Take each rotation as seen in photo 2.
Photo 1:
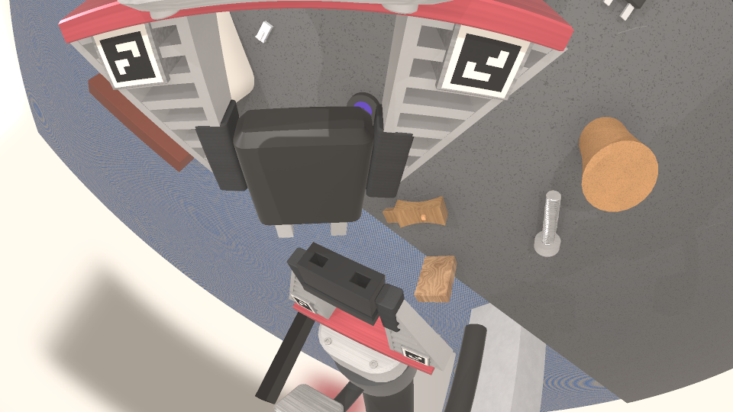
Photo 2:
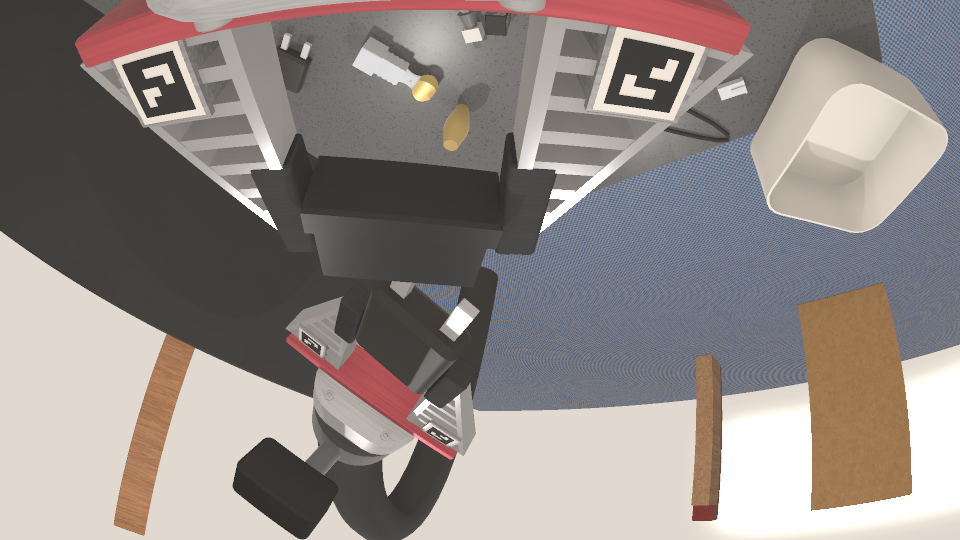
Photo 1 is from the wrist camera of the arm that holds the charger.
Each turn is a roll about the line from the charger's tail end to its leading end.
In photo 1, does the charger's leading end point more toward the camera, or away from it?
Away
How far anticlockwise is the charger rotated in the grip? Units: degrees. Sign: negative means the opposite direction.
-6
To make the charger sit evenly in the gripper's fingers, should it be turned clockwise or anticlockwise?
Anticlockwise
